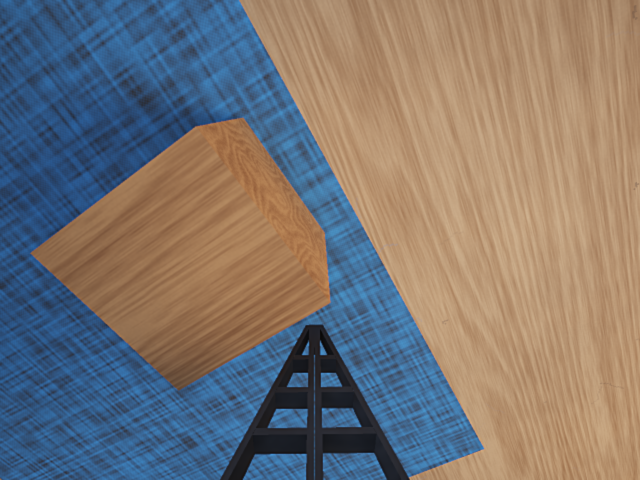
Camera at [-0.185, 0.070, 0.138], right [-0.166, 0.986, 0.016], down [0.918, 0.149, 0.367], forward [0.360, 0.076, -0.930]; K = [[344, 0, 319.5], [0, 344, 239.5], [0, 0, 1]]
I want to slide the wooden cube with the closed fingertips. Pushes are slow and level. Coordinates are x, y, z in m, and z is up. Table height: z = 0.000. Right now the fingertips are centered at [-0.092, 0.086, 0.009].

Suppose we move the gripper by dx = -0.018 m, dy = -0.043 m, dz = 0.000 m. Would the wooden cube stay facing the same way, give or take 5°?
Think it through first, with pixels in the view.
The push goes from [314, 330] to [221, 282].
In the view, it goes mostly left.
The center of mass is at [214, 240]. Projected to the push's height, it's at [227, 222].
The push's line passes below the center of mass.
Pushing left, below the center of mass, turns it clockwise.
Answer: No
